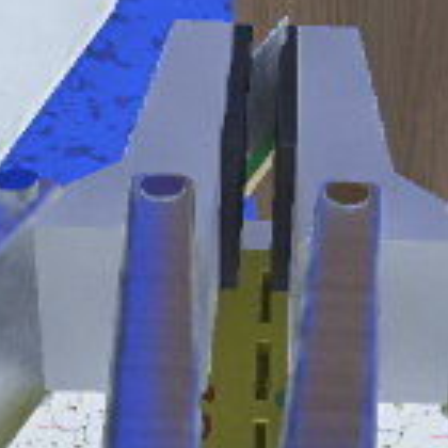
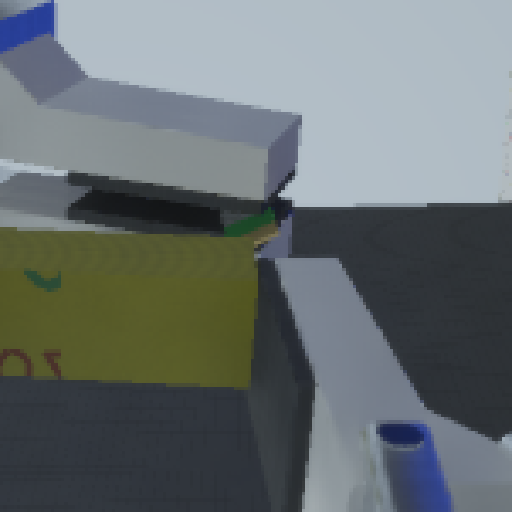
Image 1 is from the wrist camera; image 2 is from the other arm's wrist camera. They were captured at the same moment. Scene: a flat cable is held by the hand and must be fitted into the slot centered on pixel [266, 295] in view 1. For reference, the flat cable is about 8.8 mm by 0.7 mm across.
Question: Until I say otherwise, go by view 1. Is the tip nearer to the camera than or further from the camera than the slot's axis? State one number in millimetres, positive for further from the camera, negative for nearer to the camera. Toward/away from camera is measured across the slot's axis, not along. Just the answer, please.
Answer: 11
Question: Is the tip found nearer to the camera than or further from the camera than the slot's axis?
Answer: further
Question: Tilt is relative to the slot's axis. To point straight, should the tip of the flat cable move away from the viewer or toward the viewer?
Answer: toward
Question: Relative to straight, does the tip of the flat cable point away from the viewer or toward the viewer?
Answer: away
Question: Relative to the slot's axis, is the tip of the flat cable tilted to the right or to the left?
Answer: left
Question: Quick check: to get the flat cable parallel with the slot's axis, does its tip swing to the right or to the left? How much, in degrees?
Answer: right, 2°
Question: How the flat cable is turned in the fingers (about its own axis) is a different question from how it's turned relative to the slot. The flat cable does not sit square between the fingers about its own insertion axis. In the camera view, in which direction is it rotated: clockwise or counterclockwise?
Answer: Clockwise
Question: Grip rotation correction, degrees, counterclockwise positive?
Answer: +28°
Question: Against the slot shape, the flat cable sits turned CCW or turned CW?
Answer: CW
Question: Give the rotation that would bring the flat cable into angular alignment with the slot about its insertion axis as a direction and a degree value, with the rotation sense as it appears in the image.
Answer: anticlockwise 28 deg
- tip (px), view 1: [255, 182]
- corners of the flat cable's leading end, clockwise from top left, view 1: [267, 162], [271, 164], [242, 203], [238, 201]
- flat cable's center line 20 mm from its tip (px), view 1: [263, 99]
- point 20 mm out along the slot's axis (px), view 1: [270, 217]
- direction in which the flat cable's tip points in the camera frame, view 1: [-0.10, 0.65, 0.76]
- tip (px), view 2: [253, 244]
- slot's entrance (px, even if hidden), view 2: [183, 263]
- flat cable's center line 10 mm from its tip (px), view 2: [247, 219]
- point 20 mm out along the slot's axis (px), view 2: [185, 213]
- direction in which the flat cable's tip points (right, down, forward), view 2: [-0.01, 0.47, -0.88]
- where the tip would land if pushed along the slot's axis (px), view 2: [257, 282]
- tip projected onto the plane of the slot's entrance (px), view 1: [253, 238]
